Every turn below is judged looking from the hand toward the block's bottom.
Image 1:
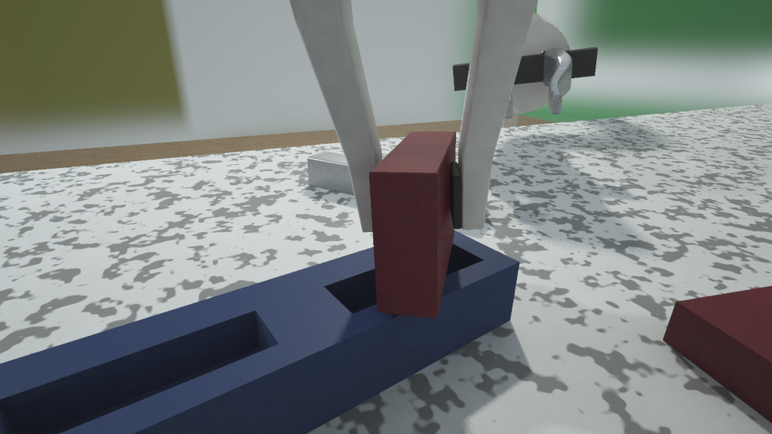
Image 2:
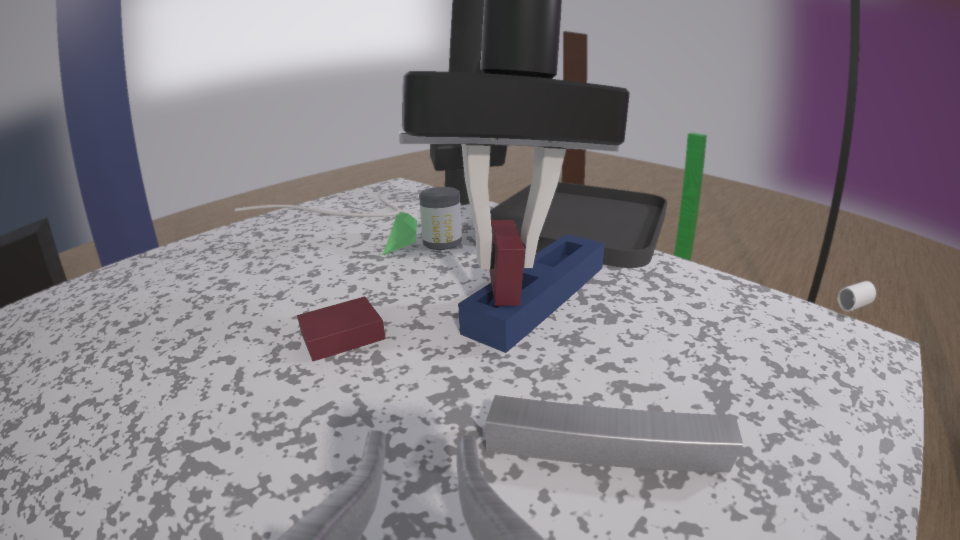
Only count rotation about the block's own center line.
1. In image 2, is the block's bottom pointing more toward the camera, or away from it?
away
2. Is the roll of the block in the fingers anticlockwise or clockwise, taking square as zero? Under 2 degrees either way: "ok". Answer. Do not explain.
clockwise
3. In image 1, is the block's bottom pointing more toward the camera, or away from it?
away
